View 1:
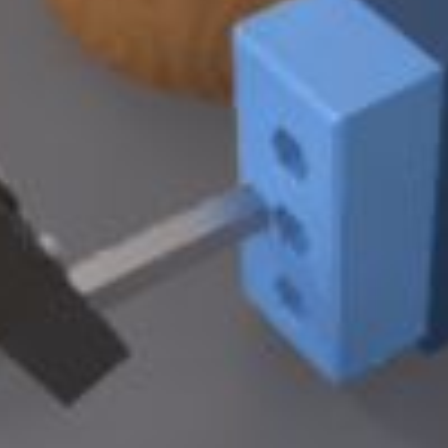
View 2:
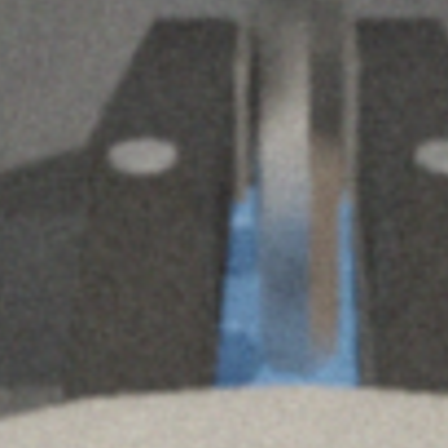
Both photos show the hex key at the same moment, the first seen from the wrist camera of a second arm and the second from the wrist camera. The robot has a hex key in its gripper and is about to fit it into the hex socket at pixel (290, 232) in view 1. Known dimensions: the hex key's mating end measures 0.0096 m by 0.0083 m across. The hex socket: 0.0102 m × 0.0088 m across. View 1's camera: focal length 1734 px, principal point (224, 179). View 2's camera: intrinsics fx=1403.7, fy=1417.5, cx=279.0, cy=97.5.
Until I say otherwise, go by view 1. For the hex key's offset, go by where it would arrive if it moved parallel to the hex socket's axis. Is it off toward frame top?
Yes
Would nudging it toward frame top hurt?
Yes
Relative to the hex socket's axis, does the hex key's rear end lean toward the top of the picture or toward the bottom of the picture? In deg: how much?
1° up
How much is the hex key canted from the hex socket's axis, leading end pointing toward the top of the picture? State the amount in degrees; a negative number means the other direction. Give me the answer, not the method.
-1
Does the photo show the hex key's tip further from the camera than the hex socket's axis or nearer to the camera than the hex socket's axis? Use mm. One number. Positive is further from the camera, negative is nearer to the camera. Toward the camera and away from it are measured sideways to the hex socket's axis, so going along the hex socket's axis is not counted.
6.1
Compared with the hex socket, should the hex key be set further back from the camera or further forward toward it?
Further forward
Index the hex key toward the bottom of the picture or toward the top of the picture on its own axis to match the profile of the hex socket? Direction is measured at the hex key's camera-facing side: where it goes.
up
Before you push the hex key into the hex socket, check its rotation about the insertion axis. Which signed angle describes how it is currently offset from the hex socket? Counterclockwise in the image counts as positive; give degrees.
-16°
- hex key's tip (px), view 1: (256, 204)
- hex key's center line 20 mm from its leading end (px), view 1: (153, 256)
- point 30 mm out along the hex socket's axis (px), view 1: (133, 316)
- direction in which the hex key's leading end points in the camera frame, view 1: [0.84, -0.40, 0.37]
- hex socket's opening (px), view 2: (223, 356)
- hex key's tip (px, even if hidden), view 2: (299, 348)
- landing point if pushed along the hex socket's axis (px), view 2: (299, 350)
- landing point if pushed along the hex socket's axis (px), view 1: (258, 204)
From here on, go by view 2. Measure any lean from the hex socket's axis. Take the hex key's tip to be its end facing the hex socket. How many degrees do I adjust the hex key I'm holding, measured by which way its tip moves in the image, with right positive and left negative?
2°
